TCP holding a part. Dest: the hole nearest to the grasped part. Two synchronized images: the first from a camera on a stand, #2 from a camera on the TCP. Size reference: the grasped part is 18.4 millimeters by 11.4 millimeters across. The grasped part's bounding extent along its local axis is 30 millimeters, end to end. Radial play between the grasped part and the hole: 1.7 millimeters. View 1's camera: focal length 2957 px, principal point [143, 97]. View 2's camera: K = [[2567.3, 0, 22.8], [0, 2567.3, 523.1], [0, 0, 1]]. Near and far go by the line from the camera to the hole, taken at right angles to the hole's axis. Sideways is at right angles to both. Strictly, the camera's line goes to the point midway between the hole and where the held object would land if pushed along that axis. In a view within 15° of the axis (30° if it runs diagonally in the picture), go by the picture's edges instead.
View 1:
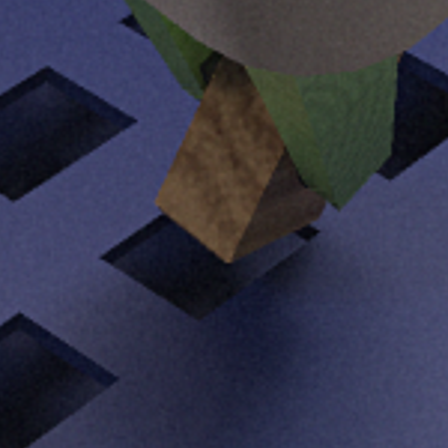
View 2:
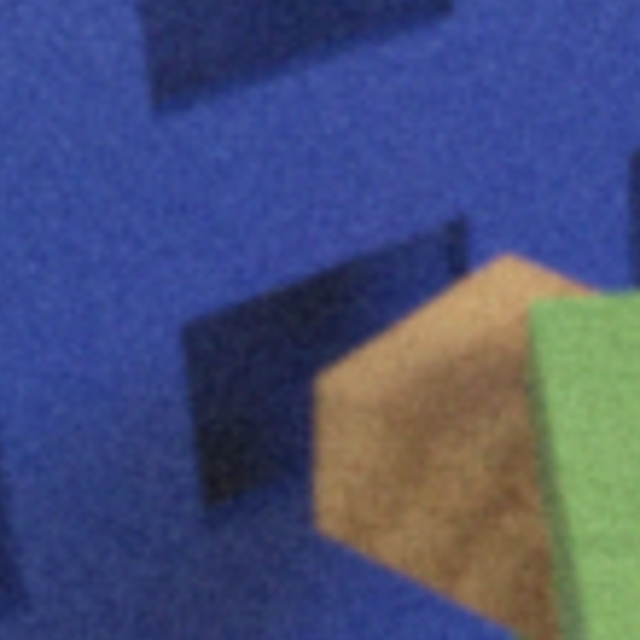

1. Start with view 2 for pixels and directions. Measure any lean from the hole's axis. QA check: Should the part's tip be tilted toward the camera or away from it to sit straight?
The tip should be tilted 16.7° away from the camera.
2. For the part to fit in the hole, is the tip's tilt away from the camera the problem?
No
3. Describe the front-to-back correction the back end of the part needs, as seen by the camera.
Leaning toward the camera
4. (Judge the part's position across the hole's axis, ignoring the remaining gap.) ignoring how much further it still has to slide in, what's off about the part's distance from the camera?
it's too far
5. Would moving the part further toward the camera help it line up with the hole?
Yes
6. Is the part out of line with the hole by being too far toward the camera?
No
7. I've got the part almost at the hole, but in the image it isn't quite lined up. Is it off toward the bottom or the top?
top
